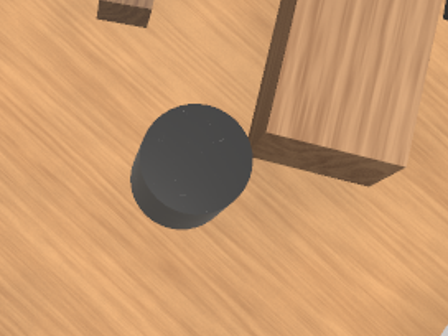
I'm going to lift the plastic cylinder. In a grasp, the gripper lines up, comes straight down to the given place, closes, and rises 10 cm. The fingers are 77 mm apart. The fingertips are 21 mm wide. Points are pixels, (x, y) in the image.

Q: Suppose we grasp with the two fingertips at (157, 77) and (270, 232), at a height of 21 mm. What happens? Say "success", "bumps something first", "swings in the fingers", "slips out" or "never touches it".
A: success
